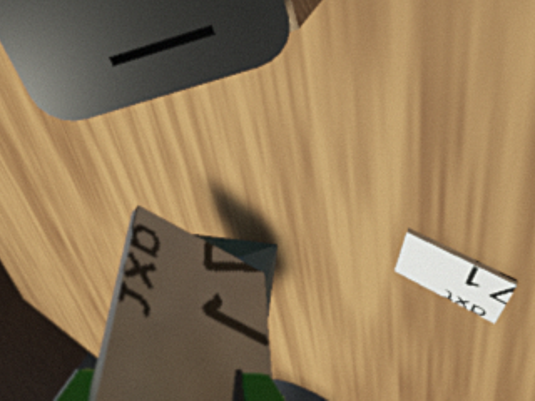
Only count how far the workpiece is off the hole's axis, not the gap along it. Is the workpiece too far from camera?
Yes
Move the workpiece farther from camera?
No
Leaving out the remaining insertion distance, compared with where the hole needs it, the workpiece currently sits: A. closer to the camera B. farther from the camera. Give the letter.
B
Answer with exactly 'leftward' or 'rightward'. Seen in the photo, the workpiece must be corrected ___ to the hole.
leftward
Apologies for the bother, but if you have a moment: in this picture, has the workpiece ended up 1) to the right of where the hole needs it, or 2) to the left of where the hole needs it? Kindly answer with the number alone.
1
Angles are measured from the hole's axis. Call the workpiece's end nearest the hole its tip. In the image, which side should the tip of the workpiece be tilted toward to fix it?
Left
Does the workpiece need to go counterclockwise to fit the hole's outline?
Yes
